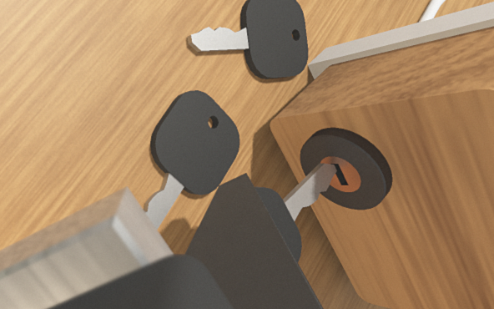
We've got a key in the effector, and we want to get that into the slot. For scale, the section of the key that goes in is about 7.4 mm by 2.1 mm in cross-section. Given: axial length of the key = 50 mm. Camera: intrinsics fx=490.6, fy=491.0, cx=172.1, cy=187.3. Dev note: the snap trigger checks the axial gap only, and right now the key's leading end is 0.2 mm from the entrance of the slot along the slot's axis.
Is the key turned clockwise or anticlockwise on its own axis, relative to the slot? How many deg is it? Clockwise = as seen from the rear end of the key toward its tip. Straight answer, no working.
0°
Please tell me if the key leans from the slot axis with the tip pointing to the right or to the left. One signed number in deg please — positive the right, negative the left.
3
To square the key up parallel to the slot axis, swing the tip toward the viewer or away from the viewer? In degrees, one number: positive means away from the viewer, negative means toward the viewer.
1
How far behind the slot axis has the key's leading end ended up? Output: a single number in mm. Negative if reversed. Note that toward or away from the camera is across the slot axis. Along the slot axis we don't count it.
-0.7
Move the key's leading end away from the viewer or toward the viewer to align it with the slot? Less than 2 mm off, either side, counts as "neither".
neither
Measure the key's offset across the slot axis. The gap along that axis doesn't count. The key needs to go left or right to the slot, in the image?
Right
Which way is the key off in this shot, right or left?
It's off to the left.
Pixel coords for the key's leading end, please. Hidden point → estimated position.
(332, 167)
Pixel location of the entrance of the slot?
(339, 174)
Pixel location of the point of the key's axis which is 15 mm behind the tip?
(302, 198)
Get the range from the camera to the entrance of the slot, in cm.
15.5 cm
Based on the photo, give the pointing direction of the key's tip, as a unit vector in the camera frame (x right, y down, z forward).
[0.70, -0.59, 0.39]
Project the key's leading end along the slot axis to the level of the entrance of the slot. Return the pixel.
(333, 167)
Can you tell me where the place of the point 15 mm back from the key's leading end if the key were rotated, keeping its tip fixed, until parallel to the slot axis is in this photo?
(305, 199)
